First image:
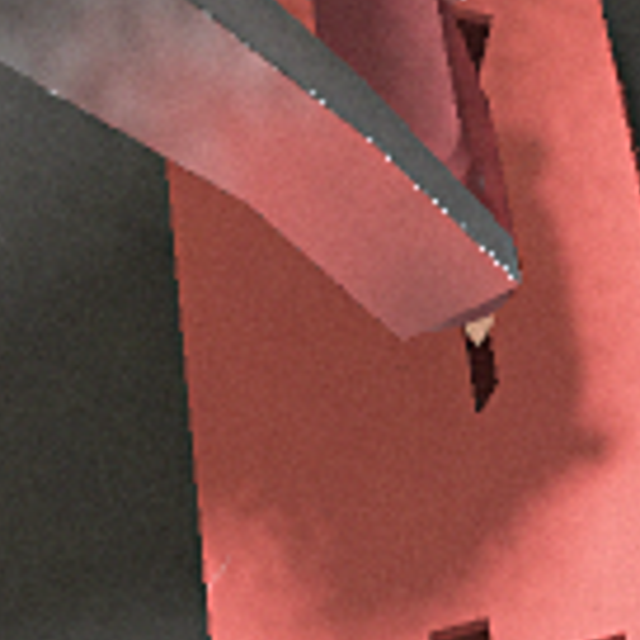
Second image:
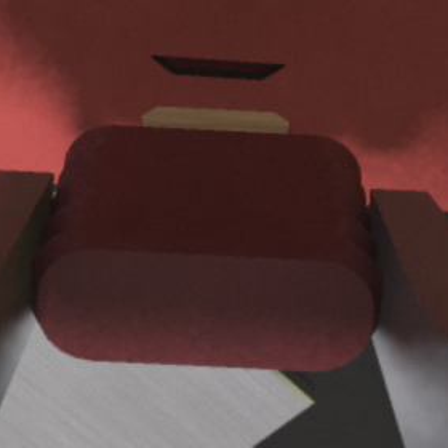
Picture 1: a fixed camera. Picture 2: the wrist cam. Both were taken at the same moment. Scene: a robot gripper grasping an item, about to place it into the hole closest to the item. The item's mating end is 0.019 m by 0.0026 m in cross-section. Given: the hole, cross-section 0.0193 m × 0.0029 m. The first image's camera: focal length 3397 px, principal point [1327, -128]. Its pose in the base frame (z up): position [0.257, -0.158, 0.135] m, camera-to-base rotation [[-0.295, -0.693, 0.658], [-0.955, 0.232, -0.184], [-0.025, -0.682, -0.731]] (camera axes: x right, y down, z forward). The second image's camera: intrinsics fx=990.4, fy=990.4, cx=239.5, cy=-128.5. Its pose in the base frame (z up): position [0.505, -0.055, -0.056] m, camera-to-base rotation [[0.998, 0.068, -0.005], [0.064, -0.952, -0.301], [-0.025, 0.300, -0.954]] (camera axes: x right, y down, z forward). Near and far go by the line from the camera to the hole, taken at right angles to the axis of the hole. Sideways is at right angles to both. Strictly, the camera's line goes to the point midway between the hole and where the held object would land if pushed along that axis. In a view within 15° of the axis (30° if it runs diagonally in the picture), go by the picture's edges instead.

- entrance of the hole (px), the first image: [478, 342]
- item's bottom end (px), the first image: [478, 285]
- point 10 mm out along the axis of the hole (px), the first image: [459, 290]
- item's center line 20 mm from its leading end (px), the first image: [430, 174]
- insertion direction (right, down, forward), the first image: [0.03, 0.68, 0.73]
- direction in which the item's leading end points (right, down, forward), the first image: [0.07, 0.68, 0.73]
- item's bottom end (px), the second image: [215, 116]
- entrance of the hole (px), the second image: [217, 68]
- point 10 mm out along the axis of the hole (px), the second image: [214, 105]
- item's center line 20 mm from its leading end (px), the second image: [211, 203]
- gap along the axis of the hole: 9.6 mm
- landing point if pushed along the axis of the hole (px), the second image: [219, 81]
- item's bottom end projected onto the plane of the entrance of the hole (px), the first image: [495, 336]
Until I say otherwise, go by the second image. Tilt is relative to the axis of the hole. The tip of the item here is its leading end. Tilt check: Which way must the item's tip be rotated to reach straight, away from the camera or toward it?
The tip must be rotated 3° toward the camera.
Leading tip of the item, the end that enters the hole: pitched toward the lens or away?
Away
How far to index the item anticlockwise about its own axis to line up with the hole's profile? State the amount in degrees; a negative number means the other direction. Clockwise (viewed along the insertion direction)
-1
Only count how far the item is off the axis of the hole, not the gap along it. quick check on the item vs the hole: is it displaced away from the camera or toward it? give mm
away from the camera, 2.0 mm
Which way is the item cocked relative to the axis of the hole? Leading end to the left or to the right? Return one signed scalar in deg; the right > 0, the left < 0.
-1
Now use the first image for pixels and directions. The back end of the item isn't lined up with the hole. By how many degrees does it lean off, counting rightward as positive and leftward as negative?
-2°
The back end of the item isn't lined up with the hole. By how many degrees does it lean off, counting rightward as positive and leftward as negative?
-2°
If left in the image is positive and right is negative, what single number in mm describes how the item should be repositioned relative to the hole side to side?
+2.0 mm
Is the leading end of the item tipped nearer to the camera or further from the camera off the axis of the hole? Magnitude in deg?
1° nearer
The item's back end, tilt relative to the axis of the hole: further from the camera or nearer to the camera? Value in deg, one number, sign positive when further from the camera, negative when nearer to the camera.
+1
